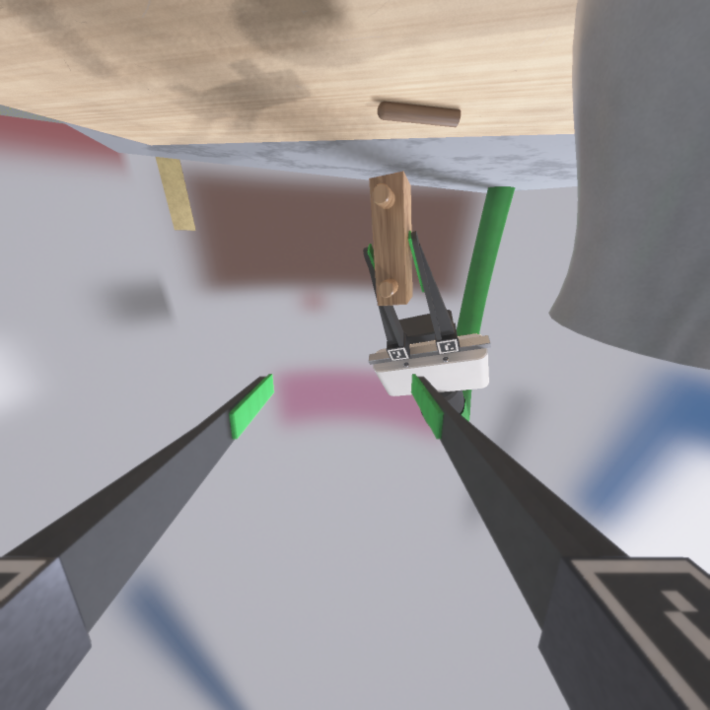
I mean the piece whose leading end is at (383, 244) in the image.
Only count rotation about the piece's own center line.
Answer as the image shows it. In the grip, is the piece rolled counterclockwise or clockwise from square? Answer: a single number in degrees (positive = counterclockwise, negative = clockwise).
-11
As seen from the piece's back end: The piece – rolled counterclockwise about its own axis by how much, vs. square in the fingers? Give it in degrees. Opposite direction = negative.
11
